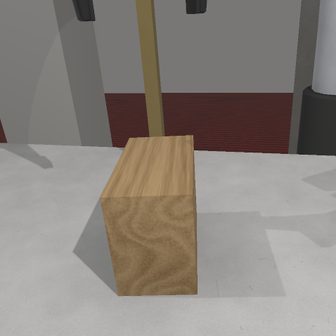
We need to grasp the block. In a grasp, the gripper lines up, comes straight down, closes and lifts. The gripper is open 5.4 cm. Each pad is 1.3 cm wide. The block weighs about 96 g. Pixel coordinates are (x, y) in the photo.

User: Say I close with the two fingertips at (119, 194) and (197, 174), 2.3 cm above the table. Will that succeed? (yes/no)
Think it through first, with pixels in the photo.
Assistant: Way in: clear.
The fingers overlap it by 3.2 cm from their tips.
They meet a corner or a slope.
That's too steep for friction to hold.
Answer: no
